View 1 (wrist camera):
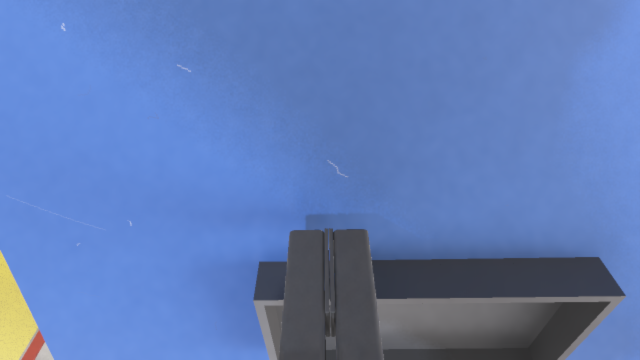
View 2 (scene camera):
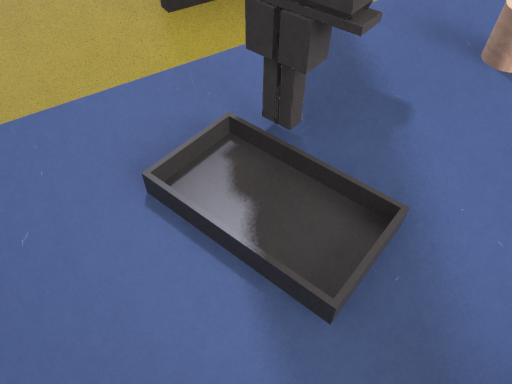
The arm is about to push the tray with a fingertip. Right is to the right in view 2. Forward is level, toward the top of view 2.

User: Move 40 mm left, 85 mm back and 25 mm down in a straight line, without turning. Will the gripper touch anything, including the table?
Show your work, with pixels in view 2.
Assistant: Path of the gripper's tip: (281, 119) to (226, 224)
Height above the table: 11 mm to -14 mm
After 21 mm, a finger hits the tray at (278, 137).
Answer: Yes
